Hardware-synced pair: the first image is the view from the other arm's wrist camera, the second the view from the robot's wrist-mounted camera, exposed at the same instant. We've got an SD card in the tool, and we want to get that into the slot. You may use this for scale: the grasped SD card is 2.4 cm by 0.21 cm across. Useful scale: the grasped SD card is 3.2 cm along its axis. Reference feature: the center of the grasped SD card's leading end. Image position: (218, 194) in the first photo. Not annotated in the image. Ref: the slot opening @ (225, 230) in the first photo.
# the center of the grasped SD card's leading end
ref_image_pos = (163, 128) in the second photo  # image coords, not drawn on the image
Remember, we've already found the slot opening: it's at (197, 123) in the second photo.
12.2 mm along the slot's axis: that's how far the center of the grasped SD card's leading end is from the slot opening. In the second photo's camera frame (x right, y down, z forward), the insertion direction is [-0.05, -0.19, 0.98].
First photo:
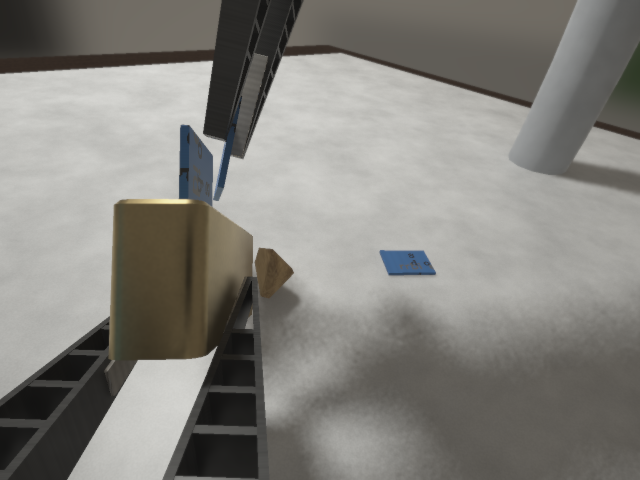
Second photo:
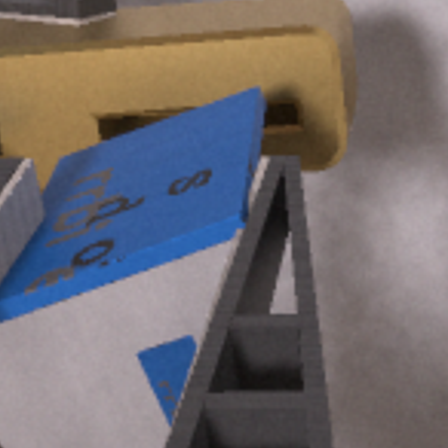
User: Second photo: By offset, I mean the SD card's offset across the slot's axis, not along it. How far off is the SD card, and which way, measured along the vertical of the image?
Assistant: 2 mm toward the top
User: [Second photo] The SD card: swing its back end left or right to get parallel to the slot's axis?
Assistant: Left
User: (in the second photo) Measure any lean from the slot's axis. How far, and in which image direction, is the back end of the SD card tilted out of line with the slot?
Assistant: 4° to the right
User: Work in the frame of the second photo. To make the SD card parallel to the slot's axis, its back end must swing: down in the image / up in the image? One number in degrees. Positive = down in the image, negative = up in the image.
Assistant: -9
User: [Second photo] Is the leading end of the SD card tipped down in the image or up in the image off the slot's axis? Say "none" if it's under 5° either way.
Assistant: Up
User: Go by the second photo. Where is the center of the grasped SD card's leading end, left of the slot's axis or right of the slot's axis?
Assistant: Left
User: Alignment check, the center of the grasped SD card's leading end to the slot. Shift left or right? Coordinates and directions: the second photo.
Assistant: Right
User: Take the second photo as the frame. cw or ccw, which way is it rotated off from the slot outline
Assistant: ccw
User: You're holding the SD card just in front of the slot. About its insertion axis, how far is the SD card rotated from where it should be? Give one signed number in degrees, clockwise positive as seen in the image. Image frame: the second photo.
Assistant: -16°
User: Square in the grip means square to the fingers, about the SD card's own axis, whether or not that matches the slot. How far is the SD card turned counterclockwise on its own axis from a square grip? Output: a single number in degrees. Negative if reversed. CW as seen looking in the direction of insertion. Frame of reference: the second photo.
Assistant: +18
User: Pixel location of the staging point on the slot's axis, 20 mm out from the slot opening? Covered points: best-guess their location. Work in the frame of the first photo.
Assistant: (226, 173)
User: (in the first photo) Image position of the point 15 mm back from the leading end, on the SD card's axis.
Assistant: (226, 153)
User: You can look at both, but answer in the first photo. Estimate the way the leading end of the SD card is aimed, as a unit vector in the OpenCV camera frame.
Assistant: [-0.16, 0.98, -0.14]
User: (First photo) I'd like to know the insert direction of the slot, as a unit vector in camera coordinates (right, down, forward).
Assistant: [0.01, 1.00, -0.08]
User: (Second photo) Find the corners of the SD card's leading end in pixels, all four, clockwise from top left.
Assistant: (60, 156), (258, 84), (265, 100), (68, 172)
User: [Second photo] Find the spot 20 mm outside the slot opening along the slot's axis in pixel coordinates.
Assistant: (164, 167)
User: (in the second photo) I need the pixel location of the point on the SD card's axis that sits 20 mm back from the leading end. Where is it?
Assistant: (138, 208)
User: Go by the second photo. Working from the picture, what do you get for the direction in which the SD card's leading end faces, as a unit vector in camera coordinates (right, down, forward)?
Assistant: [-0.12, -0.34, 0.93]
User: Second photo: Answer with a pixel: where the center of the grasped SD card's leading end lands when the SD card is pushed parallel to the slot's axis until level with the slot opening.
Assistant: (183, 104)
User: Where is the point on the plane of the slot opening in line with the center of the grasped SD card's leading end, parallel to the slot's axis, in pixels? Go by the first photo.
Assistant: (217, 229)
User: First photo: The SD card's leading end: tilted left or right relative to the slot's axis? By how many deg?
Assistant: Left, 10°
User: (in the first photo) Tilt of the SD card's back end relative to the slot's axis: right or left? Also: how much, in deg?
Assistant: Right, 10°
